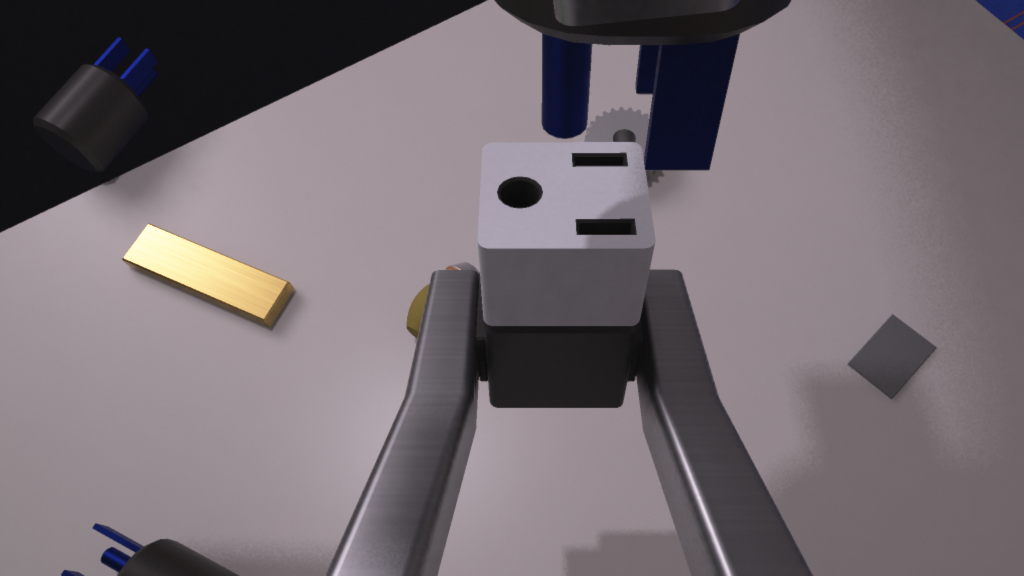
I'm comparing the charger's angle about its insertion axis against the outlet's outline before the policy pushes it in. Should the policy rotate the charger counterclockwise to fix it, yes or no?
Yes.

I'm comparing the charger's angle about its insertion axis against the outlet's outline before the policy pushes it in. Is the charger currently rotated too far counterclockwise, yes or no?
No.

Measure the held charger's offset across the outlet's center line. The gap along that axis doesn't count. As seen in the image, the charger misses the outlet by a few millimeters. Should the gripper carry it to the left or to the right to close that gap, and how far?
To the left, 5.9 mm

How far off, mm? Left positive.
-5.9 mm

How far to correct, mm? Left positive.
5.9 mm

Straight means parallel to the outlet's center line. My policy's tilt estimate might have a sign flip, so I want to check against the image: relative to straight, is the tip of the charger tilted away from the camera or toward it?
The tip is tilted toward the camera.

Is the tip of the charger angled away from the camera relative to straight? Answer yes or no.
no

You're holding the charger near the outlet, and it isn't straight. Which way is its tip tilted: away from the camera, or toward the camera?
toward

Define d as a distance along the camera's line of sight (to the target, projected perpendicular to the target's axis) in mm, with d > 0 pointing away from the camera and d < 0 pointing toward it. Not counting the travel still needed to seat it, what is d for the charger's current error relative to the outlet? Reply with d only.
-9.4

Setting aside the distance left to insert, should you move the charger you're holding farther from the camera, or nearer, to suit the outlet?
Farther
